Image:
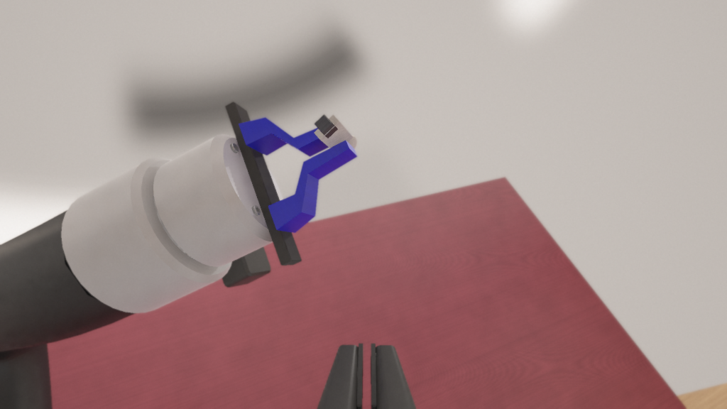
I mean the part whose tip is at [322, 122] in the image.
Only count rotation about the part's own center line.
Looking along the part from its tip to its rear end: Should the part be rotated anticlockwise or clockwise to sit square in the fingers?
Clockwise
